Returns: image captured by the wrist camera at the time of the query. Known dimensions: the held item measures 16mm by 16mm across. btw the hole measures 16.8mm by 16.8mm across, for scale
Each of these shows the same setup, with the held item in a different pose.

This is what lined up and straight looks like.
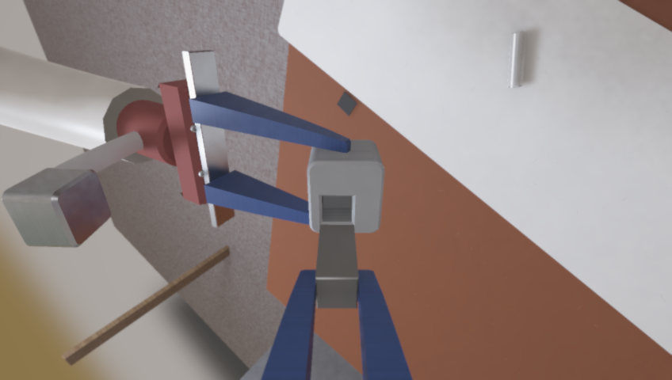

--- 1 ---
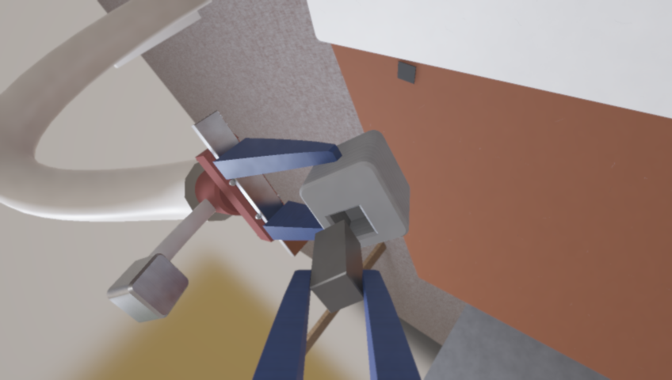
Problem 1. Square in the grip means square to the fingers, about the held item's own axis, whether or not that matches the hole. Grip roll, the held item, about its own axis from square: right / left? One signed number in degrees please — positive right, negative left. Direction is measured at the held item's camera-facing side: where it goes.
-30

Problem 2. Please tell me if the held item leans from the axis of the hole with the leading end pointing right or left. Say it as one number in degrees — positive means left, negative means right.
10

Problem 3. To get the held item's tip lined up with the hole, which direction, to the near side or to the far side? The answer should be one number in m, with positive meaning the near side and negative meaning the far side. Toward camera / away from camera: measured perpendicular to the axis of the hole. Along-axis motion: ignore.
0.004

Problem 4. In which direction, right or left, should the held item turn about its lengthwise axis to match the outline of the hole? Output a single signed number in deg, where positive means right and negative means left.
0

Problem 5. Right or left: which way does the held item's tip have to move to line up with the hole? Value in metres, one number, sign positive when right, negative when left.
0.005

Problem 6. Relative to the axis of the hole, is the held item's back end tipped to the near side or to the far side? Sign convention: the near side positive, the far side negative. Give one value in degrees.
9
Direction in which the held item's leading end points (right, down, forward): [0.00, -0.46, 0.89]

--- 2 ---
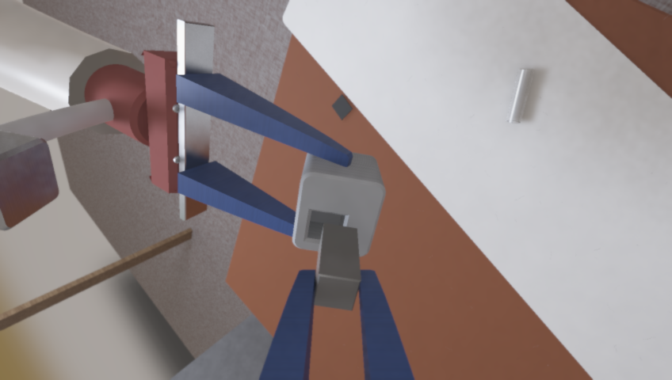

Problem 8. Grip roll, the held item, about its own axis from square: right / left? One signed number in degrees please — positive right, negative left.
10

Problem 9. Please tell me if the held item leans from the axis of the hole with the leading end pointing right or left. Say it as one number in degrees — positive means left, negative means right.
-1

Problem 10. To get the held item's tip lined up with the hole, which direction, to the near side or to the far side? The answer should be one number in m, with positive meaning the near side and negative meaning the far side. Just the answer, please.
0.001

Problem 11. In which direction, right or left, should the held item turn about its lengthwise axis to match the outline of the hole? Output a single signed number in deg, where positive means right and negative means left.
0

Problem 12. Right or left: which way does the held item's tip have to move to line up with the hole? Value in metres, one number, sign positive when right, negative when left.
-0.006

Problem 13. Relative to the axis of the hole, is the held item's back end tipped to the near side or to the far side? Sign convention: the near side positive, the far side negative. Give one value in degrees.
1
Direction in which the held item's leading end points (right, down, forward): [0.02, -0.45, 0.90]

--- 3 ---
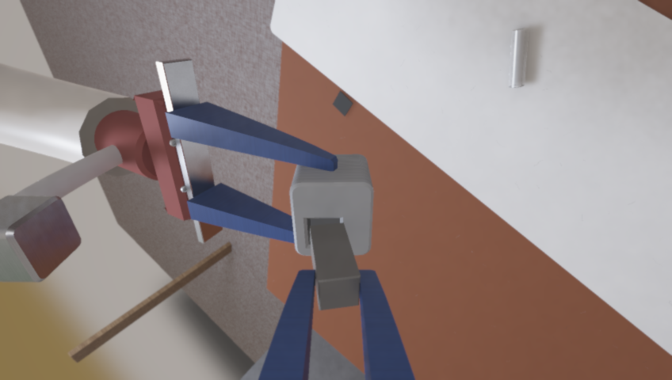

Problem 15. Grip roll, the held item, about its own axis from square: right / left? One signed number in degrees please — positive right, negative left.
0

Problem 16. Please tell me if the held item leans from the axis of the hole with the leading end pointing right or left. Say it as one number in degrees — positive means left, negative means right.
9

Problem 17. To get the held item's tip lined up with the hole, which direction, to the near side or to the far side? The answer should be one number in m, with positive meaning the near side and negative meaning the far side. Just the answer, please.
-0.005

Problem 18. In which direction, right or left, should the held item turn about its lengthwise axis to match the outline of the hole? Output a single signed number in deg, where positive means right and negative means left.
-1

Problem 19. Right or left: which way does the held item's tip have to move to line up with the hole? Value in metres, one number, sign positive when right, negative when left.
-0.002
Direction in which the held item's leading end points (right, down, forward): [-0.16, -0.48, 0.86]

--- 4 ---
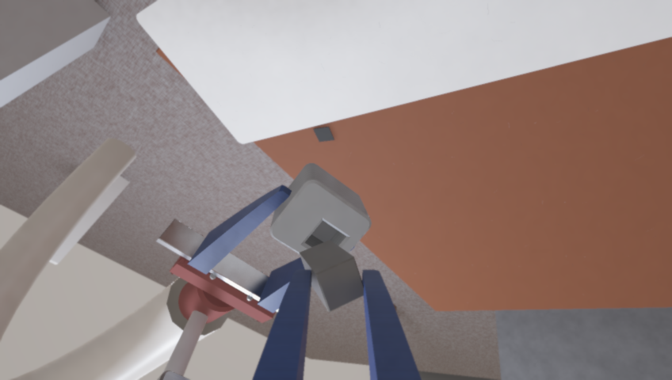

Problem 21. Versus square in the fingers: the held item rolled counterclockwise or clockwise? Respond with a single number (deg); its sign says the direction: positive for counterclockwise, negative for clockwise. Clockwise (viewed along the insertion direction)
19

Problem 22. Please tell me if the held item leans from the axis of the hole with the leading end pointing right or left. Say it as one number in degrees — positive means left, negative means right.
13

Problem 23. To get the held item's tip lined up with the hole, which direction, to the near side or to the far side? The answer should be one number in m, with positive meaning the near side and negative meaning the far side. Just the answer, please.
-0.001

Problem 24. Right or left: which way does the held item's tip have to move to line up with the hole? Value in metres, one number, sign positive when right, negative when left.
0.004

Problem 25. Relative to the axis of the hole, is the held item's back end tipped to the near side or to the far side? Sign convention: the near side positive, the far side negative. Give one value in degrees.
17
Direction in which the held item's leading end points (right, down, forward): [-0.29, -0.03, 0.96]

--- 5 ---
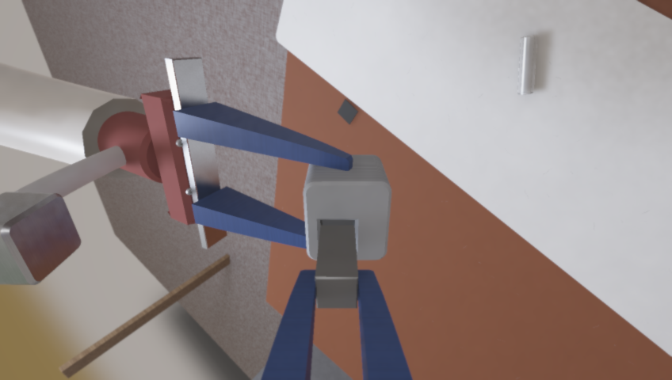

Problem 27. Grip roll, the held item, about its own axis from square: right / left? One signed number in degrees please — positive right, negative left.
0

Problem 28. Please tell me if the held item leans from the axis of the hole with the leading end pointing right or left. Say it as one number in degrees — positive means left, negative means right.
-1

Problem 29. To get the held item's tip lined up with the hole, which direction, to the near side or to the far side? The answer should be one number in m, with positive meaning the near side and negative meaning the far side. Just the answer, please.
0.000

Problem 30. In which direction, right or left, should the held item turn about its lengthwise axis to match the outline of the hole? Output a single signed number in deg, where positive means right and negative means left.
0

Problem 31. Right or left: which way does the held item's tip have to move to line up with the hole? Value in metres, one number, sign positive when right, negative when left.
0.000

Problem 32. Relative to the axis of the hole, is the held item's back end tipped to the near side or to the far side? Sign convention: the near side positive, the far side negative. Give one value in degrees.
0
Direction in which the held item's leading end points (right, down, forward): [0.02, -0.45, 0.89]

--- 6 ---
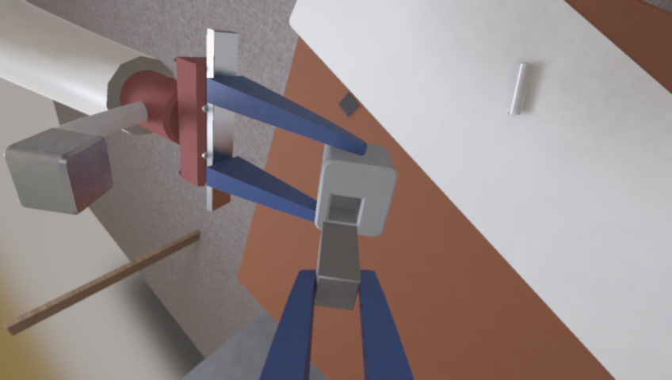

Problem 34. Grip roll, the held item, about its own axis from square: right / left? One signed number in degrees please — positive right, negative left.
9

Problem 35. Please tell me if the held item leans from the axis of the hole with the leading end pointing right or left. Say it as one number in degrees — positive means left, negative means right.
-1

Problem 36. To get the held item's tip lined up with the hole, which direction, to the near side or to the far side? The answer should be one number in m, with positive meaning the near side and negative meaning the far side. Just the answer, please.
-0.002

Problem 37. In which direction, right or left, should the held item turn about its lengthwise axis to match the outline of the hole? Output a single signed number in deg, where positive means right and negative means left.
-1

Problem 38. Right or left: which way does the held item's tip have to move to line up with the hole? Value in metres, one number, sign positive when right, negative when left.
0.004

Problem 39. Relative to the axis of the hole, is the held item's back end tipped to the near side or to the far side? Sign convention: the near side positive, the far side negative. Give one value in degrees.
-1
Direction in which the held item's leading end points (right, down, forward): [0.02, -0.48, 0.88]

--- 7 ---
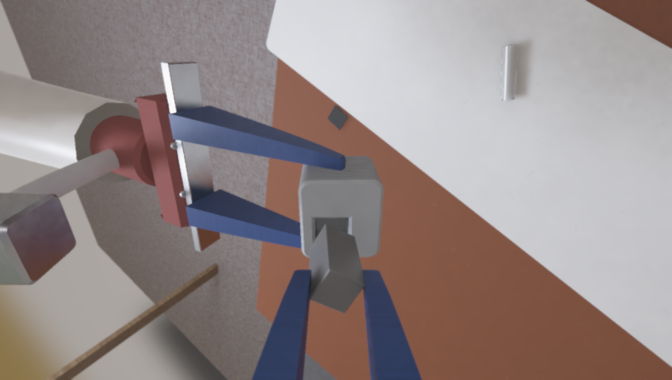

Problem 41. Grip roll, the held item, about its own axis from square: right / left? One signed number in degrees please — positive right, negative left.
30

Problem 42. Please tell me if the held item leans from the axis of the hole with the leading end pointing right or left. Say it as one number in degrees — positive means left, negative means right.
2

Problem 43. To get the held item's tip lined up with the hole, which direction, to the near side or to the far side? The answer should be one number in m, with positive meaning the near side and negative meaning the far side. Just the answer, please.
0.000

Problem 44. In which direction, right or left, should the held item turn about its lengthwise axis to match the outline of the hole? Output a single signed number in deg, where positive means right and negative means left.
-30

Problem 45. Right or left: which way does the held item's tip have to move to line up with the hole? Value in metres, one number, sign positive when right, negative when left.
0.000

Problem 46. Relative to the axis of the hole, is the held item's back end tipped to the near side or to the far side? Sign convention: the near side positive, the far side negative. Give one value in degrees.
3
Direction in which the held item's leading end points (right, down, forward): [-0.07, -0.38, 0.92]
